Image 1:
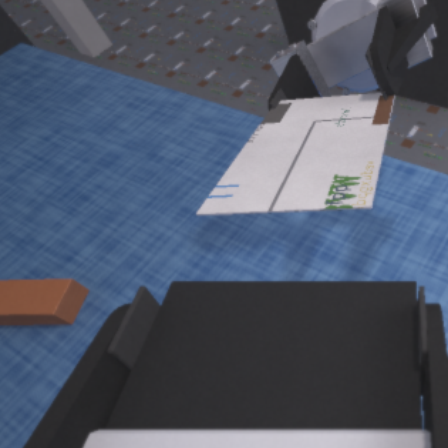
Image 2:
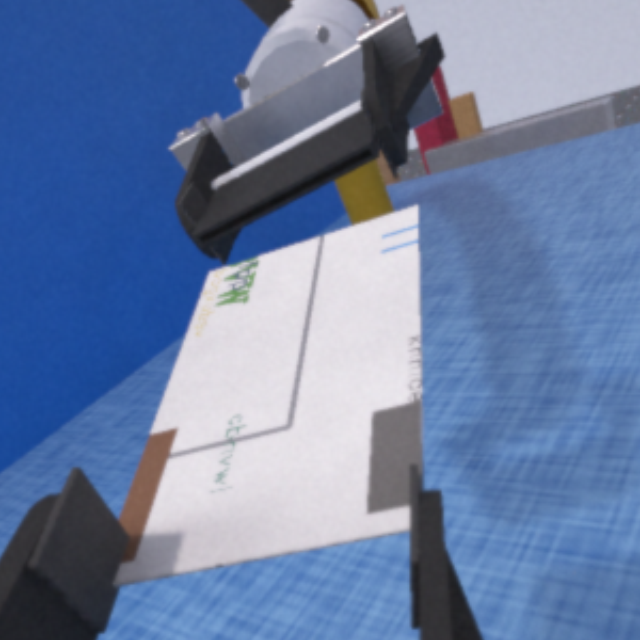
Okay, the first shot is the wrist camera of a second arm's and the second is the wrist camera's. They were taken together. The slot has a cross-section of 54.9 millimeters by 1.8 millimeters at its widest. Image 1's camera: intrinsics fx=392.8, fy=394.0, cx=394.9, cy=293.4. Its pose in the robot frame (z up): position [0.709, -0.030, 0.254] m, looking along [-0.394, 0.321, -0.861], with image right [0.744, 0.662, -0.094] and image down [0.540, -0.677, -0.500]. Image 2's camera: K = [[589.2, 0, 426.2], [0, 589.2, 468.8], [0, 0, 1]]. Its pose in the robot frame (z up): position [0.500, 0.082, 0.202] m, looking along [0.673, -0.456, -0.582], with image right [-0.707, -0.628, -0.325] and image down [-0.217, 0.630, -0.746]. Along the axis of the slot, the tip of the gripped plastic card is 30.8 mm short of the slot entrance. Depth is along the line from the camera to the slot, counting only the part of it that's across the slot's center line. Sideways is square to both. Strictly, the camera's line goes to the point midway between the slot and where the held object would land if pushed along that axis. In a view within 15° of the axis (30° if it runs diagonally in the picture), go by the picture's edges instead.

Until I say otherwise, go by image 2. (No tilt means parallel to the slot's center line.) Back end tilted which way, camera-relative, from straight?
Away from the camera.
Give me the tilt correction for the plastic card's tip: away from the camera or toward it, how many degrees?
Away from the camera, 6.8°
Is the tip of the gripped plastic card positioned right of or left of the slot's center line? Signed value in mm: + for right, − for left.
9
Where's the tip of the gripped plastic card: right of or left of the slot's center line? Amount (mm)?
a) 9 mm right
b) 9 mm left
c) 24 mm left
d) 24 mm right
a
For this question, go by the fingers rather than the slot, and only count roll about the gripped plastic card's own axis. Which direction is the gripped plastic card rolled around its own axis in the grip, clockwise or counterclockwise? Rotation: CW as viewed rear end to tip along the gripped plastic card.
Counterclockwise
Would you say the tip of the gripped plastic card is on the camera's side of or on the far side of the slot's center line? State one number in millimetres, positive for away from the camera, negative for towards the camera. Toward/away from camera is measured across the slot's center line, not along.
-5
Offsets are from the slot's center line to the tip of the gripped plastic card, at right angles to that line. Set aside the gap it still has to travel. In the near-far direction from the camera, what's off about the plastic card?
It's too near the camera.
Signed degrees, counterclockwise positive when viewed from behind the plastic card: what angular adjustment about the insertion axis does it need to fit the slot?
+6.1
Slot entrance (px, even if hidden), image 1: (296, 286)
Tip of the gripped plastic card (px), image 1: (281, 211)
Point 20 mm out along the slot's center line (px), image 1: (307, 229)
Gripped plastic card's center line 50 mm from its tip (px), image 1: (317, 134)
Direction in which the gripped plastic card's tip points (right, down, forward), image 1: [-0.08, 0.73, -0.68]
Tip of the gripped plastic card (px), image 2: (310, 241)
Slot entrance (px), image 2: (282, 197)
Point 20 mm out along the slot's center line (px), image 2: (273, 228)
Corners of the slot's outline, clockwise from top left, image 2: (200, 236), (367, 149), (370, 155), (204, 242)
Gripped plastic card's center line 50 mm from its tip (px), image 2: (281, 388)
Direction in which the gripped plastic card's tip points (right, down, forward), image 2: [-0.02, -0.78, 0.62]
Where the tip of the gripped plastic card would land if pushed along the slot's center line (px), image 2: (319, 192)
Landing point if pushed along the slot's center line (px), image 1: (259, 294)
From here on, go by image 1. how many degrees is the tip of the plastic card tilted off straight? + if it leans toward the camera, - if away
+3.0°
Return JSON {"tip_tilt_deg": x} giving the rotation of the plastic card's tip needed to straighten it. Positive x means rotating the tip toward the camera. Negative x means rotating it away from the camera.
{"tip_tilt_deg": -3.0}
